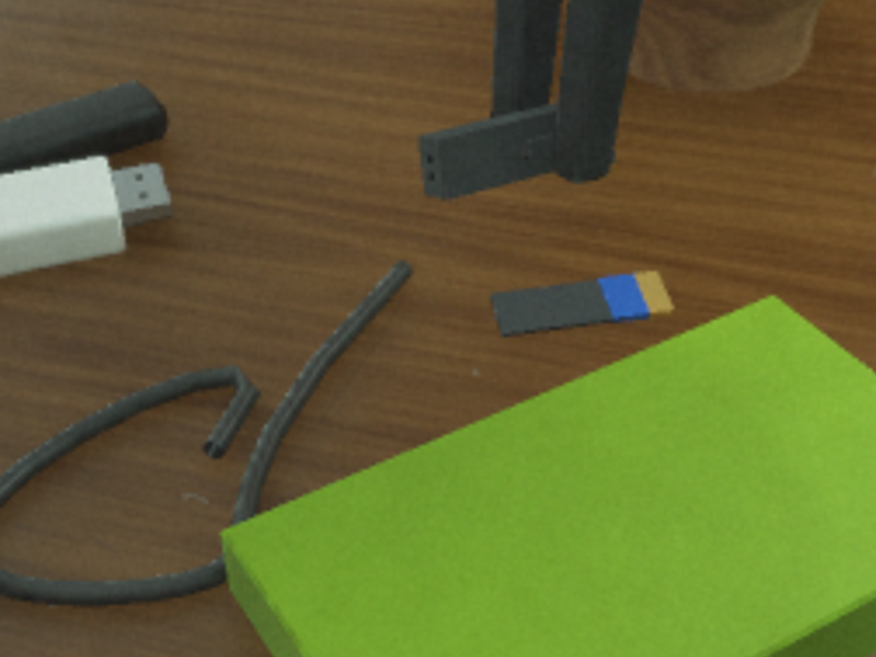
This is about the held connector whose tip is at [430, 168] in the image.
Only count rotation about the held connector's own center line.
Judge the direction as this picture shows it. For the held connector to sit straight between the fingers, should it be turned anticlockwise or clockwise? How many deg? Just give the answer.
clockwise, 15°
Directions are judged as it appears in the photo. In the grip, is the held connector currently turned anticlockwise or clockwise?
anticlockwise
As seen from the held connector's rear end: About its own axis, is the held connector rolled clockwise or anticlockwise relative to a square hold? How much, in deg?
clockwise, 15°
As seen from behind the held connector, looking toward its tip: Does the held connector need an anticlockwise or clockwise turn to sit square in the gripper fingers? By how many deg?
anticlockwise, 15°
